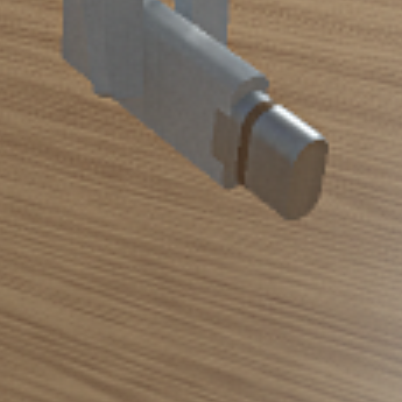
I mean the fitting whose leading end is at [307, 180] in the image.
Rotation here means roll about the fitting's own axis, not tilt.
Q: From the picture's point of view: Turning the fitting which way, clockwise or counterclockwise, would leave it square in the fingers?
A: Clockwise

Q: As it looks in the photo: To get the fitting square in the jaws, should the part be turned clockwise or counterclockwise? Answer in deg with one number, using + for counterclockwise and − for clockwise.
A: -17

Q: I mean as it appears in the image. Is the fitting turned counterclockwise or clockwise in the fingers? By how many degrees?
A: Counterclockwise, 17°

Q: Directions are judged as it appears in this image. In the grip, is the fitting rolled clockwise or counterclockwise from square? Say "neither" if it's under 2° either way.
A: Counterclockwise
